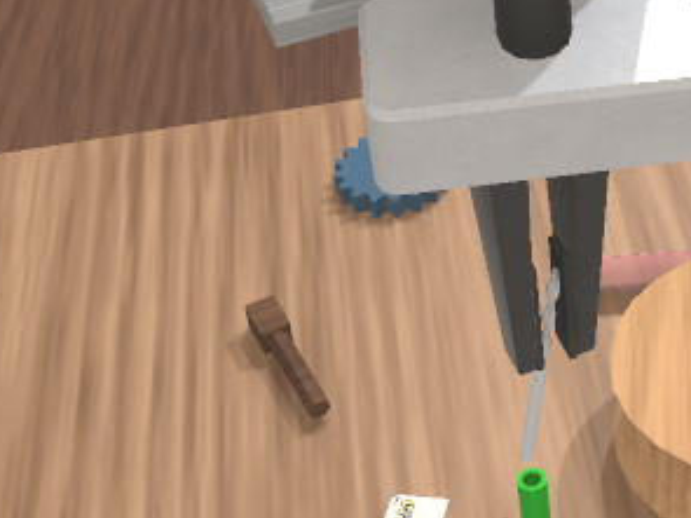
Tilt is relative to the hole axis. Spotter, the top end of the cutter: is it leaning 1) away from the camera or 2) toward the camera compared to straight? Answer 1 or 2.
1
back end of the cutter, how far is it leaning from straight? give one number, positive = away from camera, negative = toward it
+2°
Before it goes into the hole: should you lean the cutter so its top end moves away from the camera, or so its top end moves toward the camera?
toward
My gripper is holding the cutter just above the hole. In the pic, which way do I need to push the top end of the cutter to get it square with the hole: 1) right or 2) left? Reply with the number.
2
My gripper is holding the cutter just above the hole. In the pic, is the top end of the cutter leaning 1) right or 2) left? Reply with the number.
1
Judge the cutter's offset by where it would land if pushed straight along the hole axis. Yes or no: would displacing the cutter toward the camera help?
Yes
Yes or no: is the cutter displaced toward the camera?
No
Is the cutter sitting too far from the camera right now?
Yes
